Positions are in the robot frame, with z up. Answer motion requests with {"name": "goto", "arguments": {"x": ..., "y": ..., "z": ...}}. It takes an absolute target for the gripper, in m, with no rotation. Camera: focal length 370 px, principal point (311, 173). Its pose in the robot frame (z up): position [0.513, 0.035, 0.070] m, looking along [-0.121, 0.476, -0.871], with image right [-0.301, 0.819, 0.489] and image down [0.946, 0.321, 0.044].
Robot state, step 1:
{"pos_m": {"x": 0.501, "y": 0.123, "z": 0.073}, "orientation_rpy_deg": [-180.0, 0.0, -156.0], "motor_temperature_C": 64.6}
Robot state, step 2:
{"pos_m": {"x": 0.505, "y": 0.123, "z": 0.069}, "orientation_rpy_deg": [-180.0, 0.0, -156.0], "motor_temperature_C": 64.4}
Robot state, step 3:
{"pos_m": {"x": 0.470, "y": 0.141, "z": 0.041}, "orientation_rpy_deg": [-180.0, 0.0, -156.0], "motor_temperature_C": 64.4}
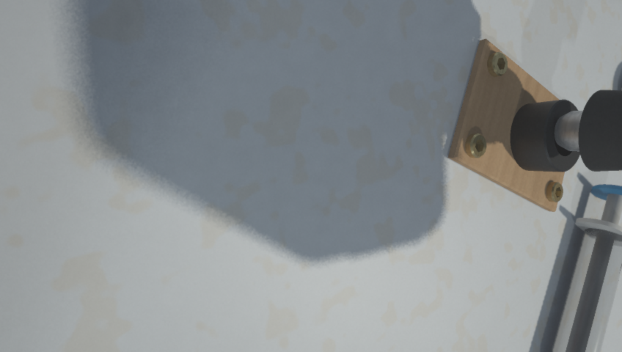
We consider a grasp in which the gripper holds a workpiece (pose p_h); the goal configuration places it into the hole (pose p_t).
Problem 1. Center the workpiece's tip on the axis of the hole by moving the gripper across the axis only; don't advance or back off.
{"name": "goto", "arguments": {"x": 0.470, "y": 0.144, "z": 0.041}}
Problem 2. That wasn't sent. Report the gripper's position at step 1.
{"x": 0.501, "y": 0.123, "z": 0.073}
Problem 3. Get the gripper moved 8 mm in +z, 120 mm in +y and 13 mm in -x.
{"name": "goto", "arguments": {"x": 0.457, "y": 0.261, "z": 0.049}}
